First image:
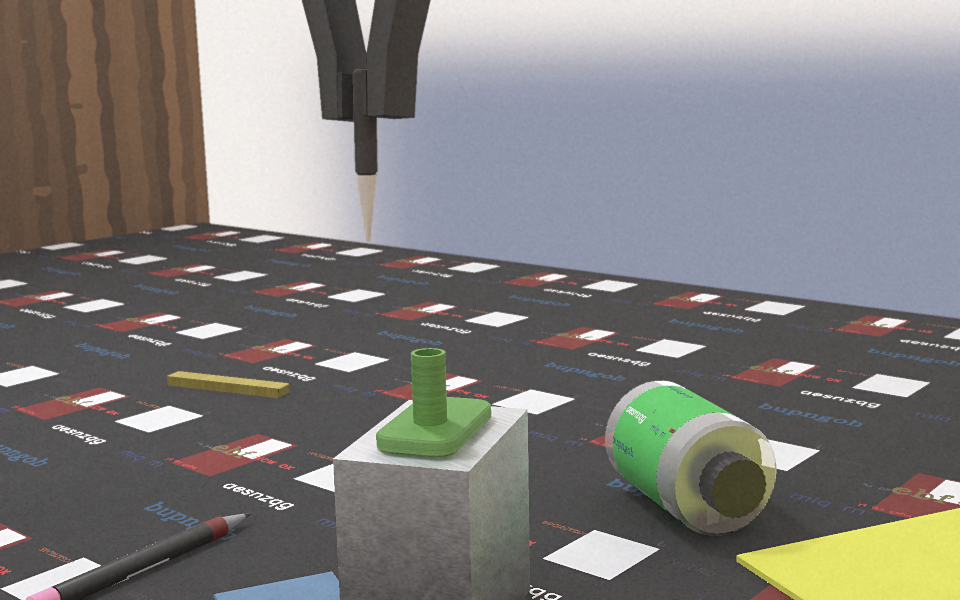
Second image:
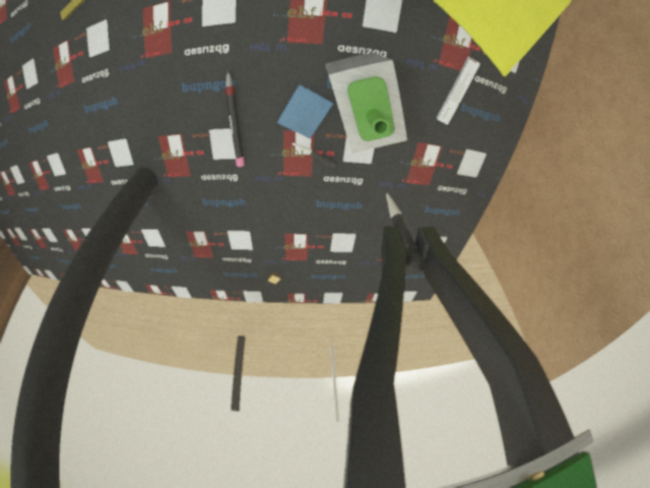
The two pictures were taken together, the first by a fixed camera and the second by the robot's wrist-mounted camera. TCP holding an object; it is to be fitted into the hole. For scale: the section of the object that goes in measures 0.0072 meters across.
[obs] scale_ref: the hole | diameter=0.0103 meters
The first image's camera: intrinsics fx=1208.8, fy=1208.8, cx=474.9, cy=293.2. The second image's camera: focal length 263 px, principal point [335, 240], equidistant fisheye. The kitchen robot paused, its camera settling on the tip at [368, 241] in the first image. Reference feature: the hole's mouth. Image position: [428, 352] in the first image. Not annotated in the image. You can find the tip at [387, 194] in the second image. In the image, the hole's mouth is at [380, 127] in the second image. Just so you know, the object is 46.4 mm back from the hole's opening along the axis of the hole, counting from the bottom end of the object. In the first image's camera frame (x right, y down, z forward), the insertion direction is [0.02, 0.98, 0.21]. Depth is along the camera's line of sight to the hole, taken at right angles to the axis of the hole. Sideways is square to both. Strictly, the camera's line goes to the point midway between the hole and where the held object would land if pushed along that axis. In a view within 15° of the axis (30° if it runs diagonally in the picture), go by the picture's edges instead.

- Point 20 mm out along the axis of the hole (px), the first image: [426, 300]
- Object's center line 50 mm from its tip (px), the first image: [364, 97]
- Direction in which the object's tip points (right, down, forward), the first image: [0.00, 0.98, 0.22]
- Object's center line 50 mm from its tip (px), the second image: [409, 250]
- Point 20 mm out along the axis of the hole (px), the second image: [387, 137]
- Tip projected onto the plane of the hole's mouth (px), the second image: [373, 161]
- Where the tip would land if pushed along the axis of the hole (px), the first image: [373, 369]

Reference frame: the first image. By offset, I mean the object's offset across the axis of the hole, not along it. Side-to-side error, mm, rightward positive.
-20 mm

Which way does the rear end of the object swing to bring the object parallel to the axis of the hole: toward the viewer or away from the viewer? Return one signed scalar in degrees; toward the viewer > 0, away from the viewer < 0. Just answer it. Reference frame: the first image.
-1

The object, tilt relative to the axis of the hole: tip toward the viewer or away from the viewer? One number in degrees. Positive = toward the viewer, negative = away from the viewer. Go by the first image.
-1

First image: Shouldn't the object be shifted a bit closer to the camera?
No

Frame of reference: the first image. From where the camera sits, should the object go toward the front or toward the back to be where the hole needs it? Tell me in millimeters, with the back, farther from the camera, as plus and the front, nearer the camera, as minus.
+21 mm

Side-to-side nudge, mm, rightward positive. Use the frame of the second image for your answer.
17 mm

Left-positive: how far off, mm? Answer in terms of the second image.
17 mm
